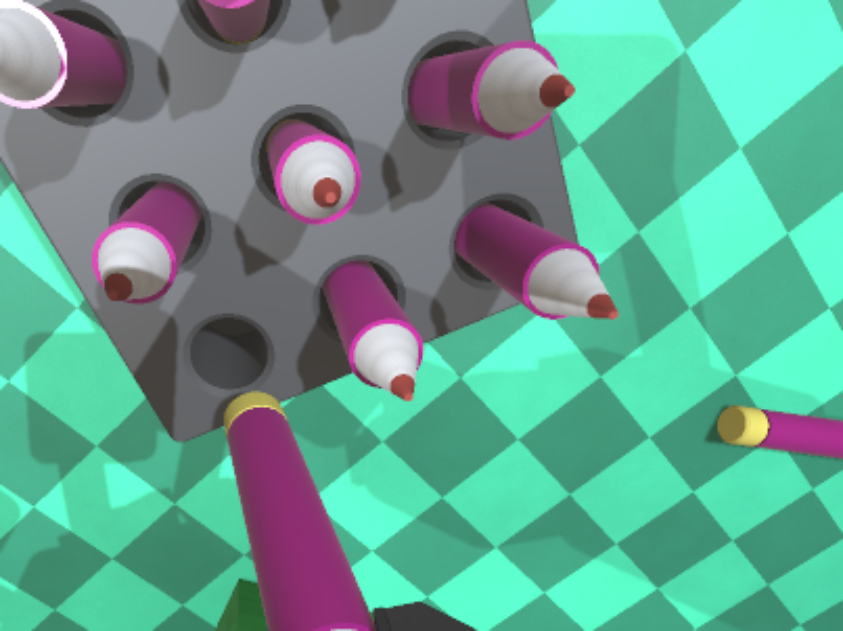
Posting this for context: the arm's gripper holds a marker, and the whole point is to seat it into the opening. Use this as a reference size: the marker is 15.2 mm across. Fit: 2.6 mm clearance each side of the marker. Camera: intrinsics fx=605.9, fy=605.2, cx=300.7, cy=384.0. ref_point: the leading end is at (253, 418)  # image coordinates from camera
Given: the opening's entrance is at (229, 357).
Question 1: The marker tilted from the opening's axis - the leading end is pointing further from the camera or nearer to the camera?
Further

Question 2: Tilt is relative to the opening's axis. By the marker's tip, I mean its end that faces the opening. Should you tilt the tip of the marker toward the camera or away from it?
toward

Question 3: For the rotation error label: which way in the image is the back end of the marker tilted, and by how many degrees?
Right, 8°

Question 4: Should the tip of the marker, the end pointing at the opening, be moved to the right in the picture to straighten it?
Yes

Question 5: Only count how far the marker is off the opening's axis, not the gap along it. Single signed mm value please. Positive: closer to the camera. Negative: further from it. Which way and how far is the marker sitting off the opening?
-11.2

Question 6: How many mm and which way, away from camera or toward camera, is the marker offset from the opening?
11.2 mm away from the camera.
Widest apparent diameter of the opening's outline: 79 px
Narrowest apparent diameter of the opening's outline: 72 px
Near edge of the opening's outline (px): (230, 319)
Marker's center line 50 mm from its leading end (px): (293, 541)
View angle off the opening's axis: 23°
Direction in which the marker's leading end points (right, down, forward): [-0.21, -0.39, 0.90]
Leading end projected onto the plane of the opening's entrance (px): (253, 396)
